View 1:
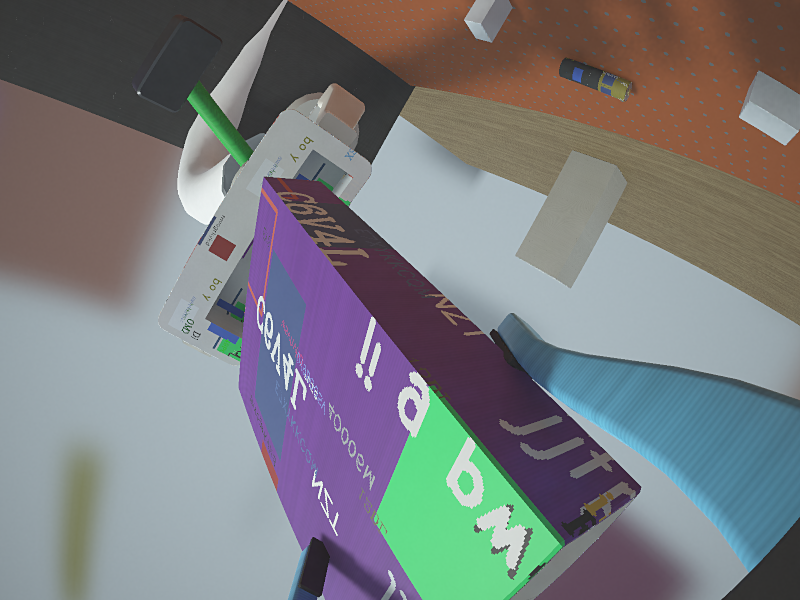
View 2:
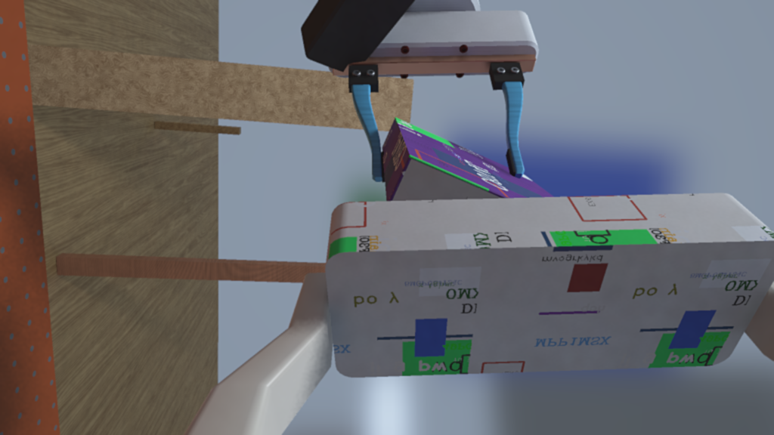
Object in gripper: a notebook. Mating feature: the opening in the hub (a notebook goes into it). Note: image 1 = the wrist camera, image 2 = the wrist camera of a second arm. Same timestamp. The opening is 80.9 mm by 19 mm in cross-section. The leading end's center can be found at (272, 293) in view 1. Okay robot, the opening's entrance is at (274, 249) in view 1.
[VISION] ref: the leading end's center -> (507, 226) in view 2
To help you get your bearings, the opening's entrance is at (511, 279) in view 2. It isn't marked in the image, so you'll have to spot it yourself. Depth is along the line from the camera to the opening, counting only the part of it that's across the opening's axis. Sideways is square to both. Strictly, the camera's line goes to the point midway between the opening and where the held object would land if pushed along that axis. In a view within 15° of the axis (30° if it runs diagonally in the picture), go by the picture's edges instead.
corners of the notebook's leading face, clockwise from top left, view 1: (264, 176), (318, 181), (282, 381), (239, 385)
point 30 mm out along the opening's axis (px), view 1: (274, 276)
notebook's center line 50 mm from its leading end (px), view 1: (325, 395)
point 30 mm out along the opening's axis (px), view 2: (490, 218)
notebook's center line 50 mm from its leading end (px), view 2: (477, 190)
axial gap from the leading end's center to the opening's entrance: 29.2 mm
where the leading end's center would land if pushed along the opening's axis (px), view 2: (530, 286)
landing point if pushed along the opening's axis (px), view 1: (272, 265)

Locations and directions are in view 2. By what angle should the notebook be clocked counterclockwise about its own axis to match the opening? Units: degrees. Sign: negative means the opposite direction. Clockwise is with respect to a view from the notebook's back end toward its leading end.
-25

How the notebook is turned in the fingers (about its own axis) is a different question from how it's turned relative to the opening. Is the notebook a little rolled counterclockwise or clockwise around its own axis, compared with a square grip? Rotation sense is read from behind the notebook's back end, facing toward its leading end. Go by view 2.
counterclockwise

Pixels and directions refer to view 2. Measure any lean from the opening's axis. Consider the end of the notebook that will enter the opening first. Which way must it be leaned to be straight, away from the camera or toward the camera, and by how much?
Away from the camera, 16°

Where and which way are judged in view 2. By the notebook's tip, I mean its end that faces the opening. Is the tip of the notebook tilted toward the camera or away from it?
toward

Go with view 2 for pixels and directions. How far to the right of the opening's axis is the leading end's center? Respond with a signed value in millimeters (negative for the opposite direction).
4.3

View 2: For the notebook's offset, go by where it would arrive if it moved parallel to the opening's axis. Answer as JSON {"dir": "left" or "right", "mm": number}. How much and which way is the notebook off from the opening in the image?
{"dir": "right", "mm": 4.3}

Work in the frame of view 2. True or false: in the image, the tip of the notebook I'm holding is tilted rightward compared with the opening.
True

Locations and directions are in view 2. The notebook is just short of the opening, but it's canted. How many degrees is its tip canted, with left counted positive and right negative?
-7°

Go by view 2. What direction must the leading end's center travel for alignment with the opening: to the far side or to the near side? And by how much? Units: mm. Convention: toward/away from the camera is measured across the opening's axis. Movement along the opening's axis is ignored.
near side, 4.9 mm

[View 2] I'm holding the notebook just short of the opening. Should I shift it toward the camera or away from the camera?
I should shift it toward the camera.
